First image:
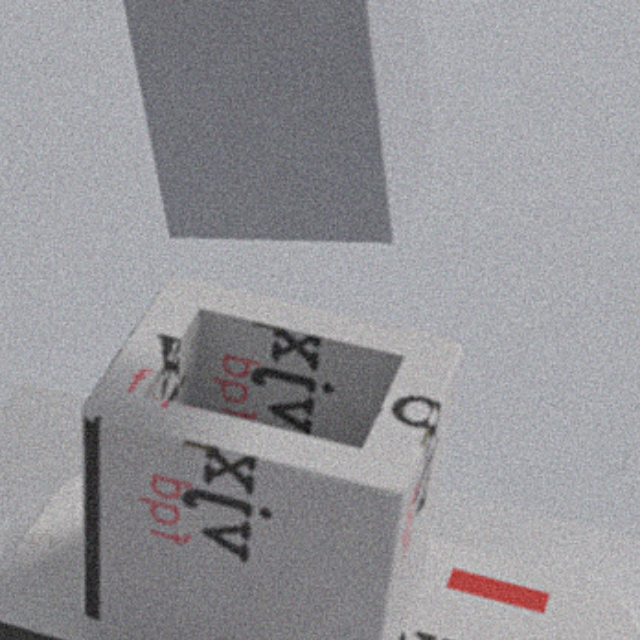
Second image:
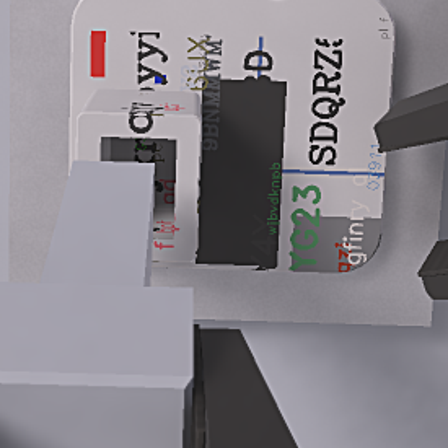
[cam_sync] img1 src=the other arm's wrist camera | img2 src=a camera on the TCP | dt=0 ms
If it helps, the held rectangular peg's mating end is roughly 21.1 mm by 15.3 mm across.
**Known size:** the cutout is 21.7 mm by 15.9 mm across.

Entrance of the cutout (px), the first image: (277, 375)
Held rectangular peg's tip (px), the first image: (303, 199)
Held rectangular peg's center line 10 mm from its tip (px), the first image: (288, 99)
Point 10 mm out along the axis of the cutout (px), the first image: (284, 290)
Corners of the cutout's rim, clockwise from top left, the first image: (199, 308), (405, 356), (362, 449), (144, 395)
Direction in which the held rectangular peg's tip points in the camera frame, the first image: [0.18, 0.79, 0.59]
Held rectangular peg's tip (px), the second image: (113, 211)
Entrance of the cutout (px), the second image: (137, 188)
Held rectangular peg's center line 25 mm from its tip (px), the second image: (101, 283)
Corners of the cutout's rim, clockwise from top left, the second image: (100, 136), (177, 139), (173, 239), (98, 237)
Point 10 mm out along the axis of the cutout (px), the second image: (134, 201)
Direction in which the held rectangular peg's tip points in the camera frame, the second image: [0.00, -0.37, 0.93]
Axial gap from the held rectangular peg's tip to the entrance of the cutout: 17.8 mm
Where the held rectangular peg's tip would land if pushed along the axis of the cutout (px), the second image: (120, 187)
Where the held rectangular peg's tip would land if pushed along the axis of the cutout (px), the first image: (288, 355)

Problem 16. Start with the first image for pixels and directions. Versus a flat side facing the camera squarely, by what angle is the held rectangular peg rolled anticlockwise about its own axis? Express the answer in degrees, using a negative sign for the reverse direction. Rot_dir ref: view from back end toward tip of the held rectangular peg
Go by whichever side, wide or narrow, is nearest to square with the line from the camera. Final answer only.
-20.8

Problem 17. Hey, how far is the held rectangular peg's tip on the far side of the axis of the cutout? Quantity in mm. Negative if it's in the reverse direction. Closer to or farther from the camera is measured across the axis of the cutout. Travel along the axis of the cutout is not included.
3.5

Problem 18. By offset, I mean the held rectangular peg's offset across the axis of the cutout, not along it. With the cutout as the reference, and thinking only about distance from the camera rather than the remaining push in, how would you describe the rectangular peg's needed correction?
Closer to the camera

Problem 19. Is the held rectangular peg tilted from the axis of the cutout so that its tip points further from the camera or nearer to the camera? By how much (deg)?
Nearer, 2.9 degrees

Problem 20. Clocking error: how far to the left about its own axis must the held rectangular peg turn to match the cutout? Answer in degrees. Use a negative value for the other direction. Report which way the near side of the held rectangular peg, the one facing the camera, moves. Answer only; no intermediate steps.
0.0
